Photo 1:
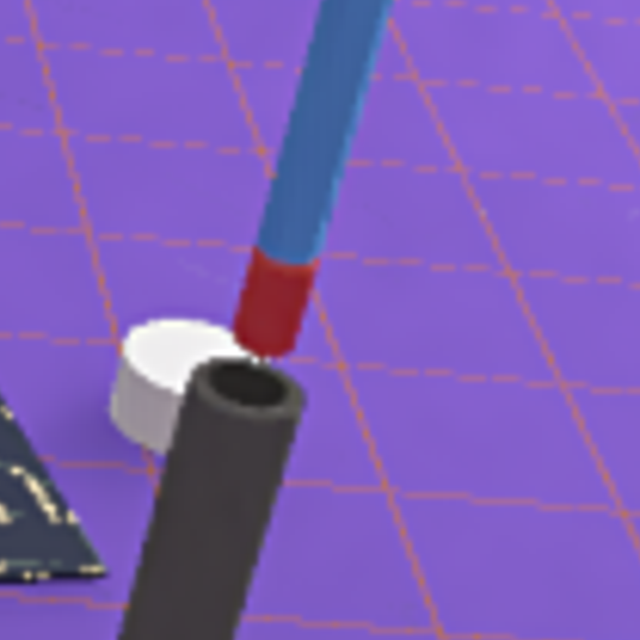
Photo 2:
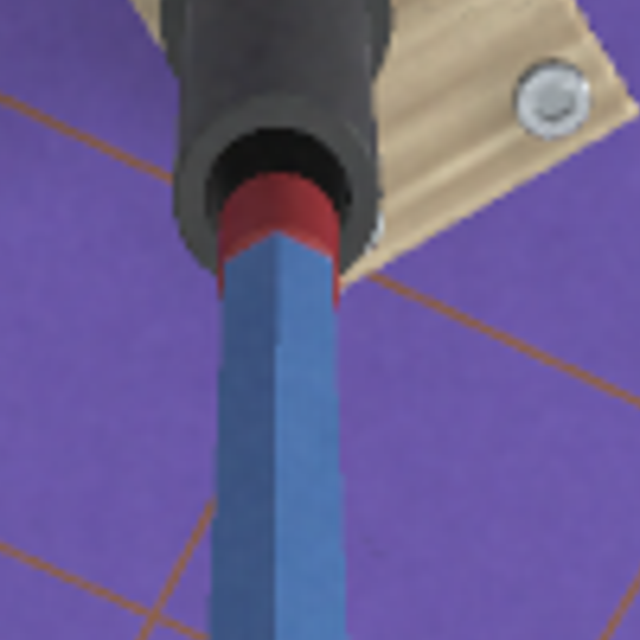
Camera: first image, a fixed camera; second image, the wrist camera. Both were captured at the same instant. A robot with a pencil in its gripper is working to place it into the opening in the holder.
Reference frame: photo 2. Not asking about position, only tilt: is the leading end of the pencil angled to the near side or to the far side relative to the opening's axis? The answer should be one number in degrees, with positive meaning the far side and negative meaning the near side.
0

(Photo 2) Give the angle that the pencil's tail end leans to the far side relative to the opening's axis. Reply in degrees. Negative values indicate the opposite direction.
0
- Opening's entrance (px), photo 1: [247, 385]
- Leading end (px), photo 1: [260, 346]
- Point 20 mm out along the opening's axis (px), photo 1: [290, 236]
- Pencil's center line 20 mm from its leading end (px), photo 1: [303, 194]
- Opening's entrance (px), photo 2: [277, 198]
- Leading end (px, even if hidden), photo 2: [278, 226]
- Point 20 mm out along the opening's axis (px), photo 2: [277, 297]
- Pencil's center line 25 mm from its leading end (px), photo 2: [278, 357]
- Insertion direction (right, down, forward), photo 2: [0.00, -0.43, 0.90]
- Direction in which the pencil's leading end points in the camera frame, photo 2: [0.00, -0.43, 0.90]
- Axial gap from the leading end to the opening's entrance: 5 mm
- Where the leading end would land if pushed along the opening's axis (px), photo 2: [278, 200]
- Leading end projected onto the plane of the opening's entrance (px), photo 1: [249, 386]
